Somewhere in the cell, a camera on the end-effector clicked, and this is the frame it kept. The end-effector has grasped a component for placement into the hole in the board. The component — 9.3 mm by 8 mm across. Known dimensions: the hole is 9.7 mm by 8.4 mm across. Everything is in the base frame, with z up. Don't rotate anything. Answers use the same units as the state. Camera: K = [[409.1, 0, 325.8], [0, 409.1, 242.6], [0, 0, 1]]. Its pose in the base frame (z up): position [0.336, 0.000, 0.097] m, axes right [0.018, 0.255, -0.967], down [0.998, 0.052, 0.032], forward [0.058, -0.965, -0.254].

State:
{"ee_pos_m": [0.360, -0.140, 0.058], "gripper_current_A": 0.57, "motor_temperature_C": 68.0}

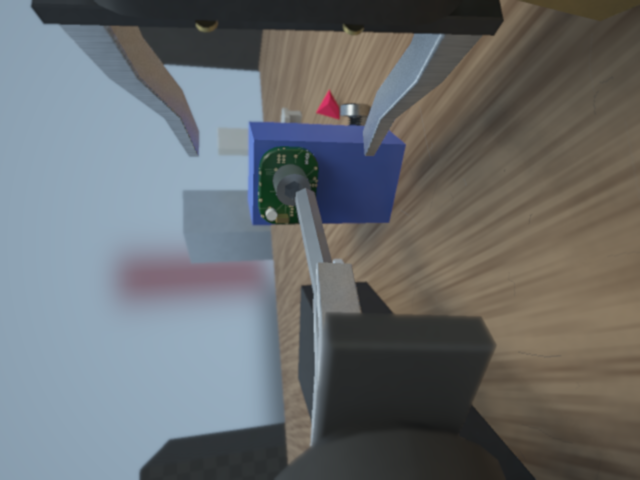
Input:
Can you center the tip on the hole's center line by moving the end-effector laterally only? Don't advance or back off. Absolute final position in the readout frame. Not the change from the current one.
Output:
[0.363, -0.142, 0.060]
